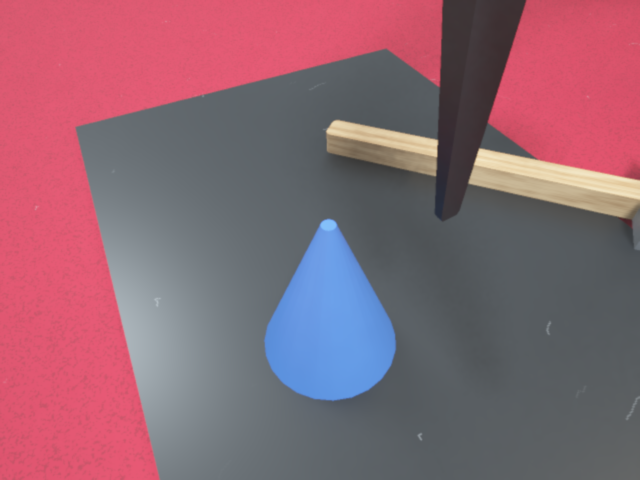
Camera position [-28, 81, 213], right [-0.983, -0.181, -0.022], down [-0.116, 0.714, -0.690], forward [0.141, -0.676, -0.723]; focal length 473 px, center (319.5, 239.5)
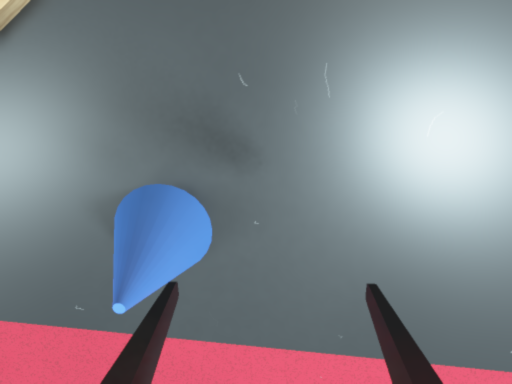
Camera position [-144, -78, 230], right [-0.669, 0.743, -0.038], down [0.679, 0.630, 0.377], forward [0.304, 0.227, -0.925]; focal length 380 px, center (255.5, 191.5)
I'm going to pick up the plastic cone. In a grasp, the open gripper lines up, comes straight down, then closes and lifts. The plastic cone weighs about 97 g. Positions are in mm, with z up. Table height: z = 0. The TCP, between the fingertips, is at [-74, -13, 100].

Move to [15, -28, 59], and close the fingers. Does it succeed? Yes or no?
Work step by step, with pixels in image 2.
Open fingertips: [80, 321] and [212, 323]
Their height above the table: 59 mm
Way in: clear.
Between the pads: nothing. They close 13 mm to the side of it.
Answer: No

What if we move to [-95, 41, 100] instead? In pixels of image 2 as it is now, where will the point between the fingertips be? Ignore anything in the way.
[397, 332]

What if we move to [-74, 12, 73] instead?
[307, 283]
